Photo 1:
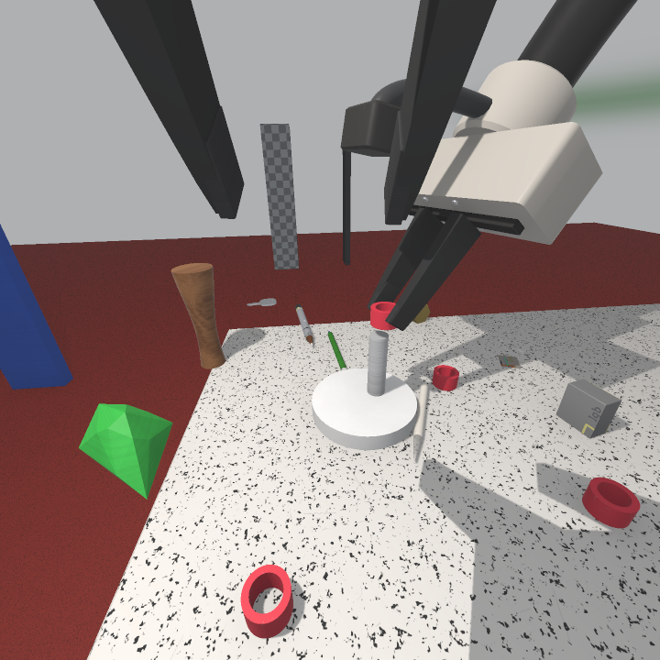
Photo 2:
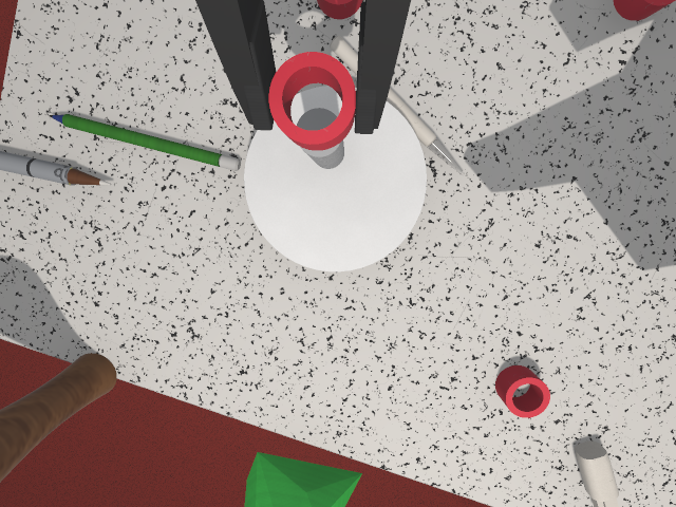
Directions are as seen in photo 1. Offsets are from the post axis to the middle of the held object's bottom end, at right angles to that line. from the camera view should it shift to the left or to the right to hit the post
to the left
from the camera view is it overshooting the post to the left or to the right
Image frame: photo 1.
to the right
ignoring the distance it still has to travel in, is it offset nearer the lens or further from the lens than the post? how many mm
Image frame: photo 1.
further from the lens, 2.8 mm
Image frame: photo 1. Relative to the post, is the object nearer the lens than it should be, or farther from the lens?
Farther
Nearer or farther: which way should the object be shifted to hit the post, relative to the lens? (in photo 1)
Nearer
